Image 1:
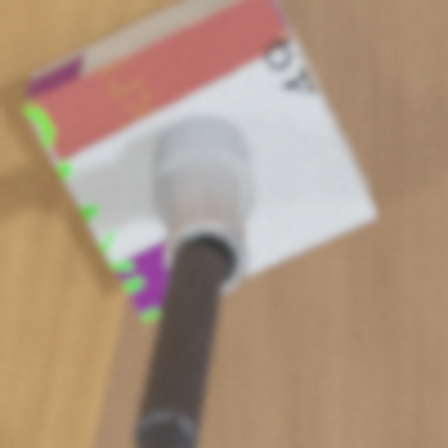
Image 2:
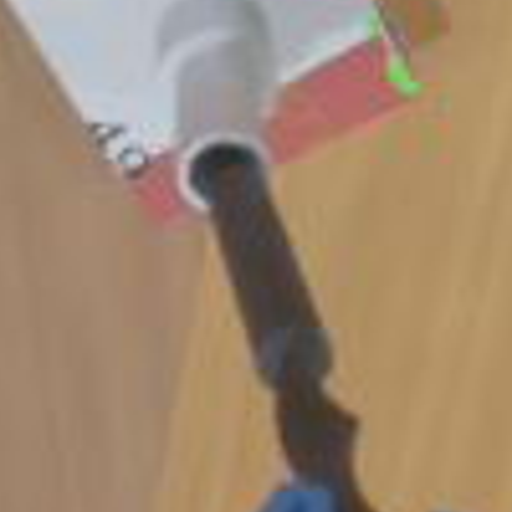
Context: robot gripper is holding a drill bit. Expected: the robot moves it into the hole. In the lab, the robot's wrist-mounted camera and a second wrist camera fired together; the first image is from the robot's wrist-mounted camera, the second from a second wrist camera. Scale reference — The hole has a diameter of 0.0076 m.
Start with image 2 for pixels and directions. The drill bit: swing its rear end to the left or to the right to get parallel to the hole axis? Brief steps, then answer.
Leading end at (236, 192)
50 mm back along its center line: (322, 438)
If it were straight, that would be at (260, 485)
The difference has a component of 64.8 px to the right
At about 12.76 px/mm, that's 64.8 / 12.76 = 5.1 mm
Its rear end leans asin(5.1 / 50) = 6° that way, so its leading end points to the left
Answer: left

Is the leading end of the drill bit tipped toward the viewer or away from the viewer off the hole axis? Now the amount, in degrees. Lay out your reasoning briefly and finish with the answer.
If it were straight, the drill bit would be seen about 27° from end-on
It's seen about 24° from end-on
Its rear end leans 27 - 24 = 3° toward the viewer, so its leading end points away from the viewer
Answer: 3° away
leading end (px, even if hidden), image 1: (198, 266)
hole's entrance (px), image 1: (207, 261)
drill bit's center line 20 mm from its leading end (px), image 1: (182, 352)
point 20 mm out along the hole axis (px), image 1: (211, 334)
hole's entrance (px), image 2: (223, 174)
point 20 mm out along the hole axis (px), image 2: (229, 269)
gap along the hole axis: 2.9 mm
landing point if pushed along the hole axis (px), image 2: (235, 179)
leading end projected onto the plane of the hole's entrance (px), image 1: (197, 256)

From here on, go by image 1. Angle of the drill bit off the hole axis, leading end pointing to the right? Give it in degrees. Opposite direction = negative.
6

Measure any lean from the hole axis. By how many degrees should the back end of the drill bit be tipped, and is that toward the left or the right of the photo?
6°, toward the right.

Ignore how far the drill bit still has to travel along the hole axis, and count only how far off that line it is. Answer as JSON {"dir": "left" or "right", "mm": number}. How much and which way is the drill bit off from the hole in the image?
{"dir": "left", "mm": 1.2}

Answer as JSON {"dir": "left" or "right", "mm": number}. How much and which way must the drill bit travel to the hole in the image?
{"dir": "right", "mm": 1.2}
